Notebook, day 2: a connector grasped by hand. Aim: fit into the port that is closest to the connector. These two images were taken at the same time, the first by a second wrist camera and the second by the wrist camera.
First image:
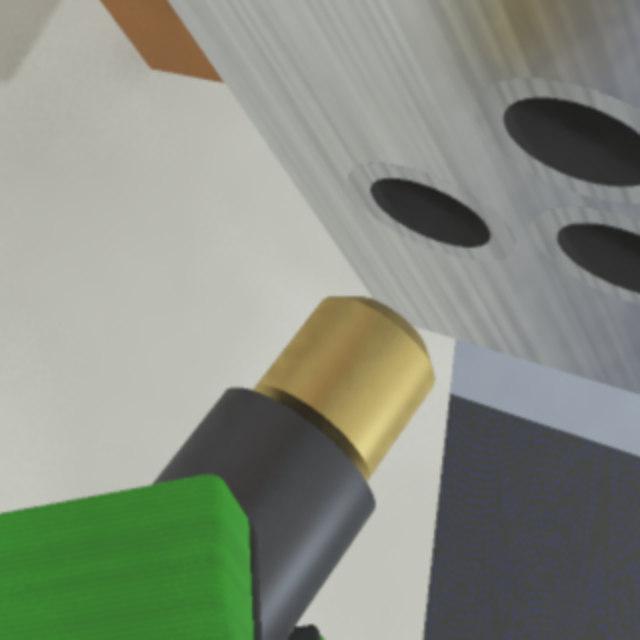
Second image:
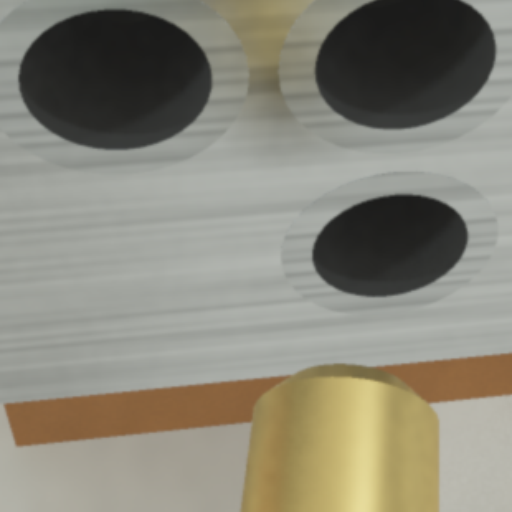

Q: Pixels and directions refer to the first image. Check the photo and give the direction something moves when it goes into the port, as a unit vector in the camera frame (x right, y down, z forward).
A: [0.46, -0.79, 0.40]
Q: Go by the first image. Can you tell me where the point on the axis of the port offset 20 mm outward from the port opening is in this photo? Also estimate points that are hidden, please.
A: [347, 396]
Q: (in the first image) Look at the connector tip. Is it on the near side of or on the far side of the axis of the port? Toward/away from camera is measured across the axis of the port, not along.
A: Near side
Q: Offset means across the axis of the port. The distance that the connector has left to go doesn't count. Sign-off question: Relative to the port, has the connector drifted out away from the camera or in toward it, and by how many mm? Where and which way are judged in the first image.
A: In toward the camera, 7 mm
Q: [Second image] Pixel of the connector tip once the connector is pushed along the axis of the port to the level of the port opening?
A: [322, 223]
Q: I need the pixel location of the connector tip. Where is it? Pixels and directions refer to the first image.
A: [386, 329]
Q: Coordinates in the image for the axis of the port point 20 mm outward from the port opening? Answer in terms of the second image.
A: [440, 489]
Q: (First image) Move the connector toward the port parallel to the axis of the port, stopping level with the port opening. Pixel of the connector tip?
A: [447, 191]
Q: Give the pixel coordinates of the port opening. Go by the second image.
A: [390, 247]
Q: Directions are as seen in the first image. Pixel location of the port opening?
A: [429, 213]
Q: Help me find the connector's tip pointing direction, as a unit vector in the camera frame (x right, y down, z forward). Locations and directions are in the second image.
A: [0.07, -0.71, 0.70]
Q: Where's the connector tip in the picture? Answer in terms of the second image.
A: [347, 394]
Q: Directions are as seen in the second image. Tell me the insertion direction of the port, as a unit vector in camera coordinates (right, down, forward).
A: [-0.13, -0.63, 0.77]
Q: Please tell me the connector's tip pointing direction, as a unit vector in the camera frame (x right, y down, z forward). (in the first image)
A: [0.62, -0.64, 0.45]
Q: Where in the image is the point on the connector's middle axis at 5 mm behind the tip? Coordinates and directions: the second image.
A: [342, 470]
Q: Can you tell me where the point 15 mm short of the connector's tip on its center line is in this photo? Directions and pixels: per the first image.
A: [290, 460]
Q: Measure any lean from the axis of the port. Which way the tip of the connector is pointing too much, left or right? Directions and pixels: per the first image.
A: It points too much to the right.
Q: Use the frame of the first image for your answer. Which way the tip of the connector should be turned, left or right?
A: It should be turned to the left.
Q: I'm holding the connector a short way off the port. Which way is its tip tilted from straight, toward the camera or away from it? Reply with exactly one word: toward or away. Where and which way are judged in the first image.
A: away
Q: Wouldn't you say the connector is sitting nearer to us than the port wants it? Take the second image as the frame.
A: Yes
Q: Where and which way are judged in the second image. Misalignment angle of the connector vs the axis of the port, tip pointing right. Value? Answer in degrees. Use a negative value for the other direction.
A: 12
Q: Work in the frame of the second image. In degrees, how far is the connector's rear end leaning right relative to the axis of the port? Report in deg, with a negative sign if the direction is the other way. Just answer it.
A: -12
